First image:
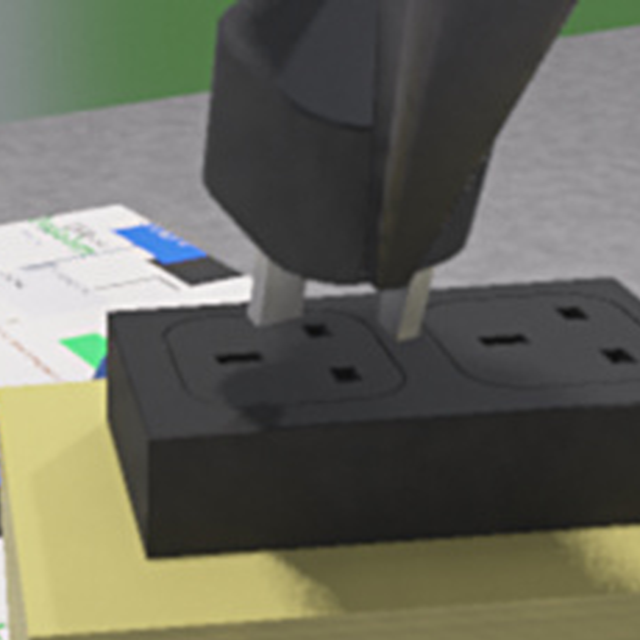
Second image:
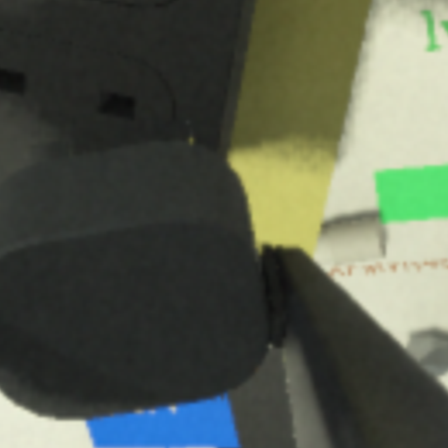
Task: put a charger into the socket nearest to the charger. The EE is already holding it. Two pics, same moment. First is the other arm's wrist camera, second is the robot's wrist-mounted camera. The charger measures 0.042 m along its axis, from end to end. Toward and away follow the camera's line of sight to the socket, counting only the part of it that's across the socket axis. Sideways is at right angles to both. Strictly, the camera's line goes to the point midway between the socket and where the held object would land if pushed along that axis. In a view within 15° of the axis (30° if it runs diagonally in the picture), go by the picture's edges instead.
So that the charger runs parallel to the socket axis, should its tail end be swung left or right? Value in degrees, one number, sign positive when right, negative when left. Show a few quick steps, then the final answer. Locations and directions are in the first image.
Leading end at [313, 307]
30 mm back along its center line: [345, 131]
If it were straight, that would be at [330, 112]
The difference has a component of 15.9 px right
At about 6.66 px/mm, that's 15.9 / 6.66 = 2.4 mm
Its tail end leans asin(2.4 / 30) = 5° that way, so its leading end points left
=> -5
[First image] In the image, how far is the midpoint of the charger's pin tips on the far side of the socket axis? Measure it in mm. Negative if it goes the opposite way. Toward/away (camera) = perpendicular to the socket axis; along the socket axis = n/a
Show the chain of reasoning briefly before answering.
The first image: leading end at [313, 307], socket at [279, 355]
The second image: leading end at [121, 186], socket at [58, 137]
Let g be the gap along the axis, d the offset away from the first image's camera, and s the offset to the right in the first image
s ≈ 5.1 mm
In the first image it looks 7.7 mm out along the axis: 0.93 g + 0.36 d = 7.7
In the second image it looks 14.5 mm across the axis (right is positive): -0.97 d - 0.24 s = 14.5
Solving: g = 14.6 mm, d = -16.2 mm
=> -16.2
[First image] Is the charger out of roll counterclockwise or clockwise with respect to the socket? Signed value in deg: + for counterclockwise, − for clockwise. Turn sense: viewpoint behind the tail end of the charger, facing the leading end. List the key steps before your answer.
Across its leading end, its midline runs from [252, 323] to [372, 292]
Matched to the socket, that would run from [245, 311] to [380, 304]
So it's rolled about 18° counterclockwise
=> 18
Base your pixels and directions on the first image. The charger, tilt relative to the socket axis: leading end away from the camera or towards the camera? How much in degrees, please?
14 degrees away
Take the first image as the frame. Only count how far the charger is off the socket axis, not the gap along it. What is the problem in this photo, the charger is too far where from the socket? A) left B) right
B
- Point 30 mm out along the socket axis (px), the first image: [293, 182]
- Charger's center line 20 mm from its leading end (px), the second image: [120, 246]
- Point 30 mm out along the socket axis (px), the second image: [2, 211]
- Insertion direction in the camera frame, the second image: [0.17, -0.42, 0.89]
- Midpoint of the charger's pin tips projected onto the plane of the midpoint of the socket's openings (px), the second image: [141, 151]
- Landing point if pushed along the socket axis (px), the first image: [305, 390]
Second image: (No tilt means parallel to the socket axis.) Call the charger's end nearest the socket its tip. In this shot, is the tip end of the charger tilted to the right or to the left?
It's tilted to the left.
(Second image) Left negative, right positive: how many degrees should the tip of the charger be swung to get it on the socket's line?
13°
